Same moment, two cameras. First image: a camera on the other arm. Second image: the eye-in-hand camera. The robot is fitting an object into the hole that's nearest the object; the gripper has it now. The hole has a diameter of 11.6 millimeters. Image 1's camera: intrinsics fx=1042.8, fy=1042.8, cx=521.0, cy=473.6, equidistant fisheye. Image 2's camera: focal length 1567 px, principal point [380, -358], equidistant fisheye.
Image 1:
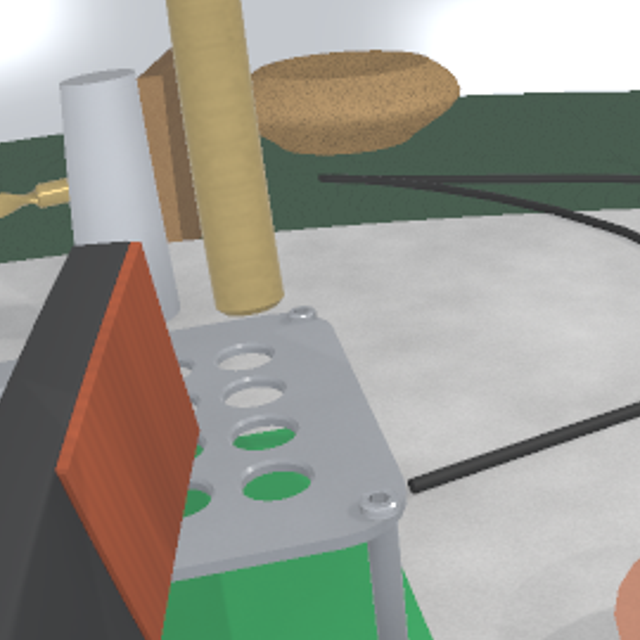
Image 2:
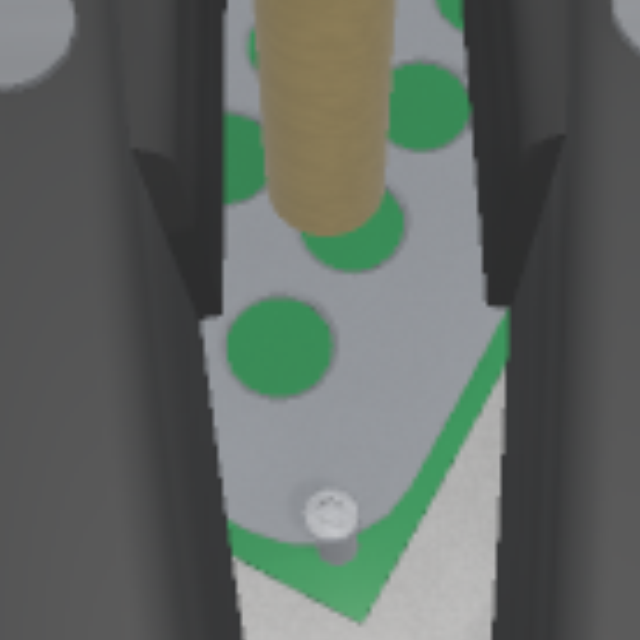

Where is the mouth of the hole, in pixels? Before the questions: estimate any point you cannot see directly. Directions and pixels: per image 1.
[263, 431]
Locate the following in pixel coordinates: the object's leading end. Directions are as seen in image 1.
[251, 307]
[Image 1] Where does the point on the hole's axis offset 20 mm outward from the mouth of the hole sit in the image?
[248, 326]
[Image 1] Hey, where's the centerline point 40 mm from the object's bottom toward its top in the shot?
[210, 56]
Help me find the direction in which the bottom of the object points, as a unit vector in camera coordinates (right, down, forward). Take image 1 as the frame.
[0.09, 0.90, 0.43]
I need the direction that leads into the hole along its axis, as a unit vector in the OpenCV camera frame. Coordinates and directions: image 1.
[0.01, 0.85, 0.53]
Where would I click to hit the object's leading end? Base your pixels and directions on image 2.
[325, 188]
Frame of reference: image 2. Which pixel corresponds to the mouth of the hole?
[351, 220]
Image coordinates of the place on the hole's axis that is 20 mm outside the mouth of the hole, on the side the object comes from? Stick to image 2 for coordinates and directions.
[349, 158]
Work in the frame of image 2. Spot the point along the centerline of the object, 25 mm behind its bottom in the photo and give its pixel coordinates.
[324, 51]
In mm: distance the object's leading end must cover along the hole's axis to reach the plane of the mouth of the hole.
25 mm
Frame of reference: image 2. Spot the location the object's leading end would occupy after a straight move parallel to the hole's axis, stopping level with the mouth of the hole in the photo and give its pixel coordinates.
[331, 263]
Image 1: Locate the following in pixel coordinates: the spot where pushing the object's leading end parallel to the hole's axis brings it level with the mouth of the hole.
[269, 446]
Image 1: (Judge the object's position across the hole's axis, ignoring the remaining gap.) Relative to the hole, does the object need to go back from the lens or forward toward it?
Back from the lens, 6 mm.
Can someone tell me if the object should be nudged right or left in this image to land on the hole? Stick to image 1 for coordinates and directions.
It should be nudged left.
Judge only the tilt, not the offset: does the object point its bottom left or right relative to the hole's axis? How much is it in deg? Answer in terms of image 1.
right, 2.9°
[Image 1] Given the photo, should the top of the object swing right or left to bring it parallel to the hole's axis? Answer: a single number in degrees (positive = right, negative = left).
2.9
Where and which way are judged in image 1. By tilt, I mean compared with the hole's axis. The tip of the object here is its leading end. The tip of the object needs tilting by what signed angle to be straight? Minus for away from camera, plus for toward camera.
-7.1°
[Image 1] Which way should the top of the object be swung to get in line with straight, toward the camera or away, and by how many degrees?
Toward the camera, 7.1°
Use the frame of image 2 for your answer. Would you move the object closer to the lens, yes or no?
No
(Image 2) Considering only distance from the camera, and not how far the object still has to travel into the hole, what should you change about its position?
Move it farther from the camera
